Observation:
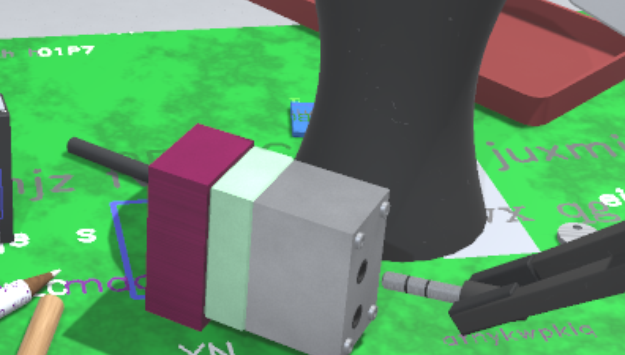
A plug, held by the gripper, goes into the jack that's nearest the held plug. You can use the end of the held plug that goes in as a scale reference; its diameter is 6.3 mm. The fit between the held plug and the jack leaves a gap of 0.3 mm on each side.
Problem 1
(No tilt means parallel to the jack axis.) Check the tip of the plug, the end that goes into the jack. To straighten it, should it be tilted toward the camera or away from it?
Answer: Toward the camera
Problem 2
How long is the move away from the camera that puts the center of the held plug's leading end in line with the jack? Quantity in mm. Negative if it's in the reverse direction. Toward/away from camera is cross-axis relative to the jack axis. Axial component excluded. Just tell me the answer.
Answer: 1
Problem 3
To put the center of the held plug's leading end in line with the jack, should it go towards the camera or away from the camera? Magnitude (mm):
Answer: 1 mm away
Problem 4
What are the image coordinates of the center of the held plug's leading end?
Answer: (383, 279)
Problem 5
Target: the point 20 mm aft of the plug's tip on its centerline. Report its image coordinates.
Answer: (437, 290)
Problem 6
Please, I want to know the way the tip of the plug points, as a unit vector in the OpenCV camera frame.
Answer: [-0.84, -0.11, 0.53]
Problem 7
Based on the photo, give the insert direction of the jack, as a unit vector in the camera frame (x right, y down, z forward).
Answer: [-0.86, -0.24, 0.46]
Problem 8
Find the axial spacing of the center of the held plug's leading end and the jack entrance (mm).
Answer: 9
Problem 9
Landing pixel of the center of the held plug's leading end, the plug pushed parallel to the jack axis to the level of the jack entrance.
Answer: (361, 271)
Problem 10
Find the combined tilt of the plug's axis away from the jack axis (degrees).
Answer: 9
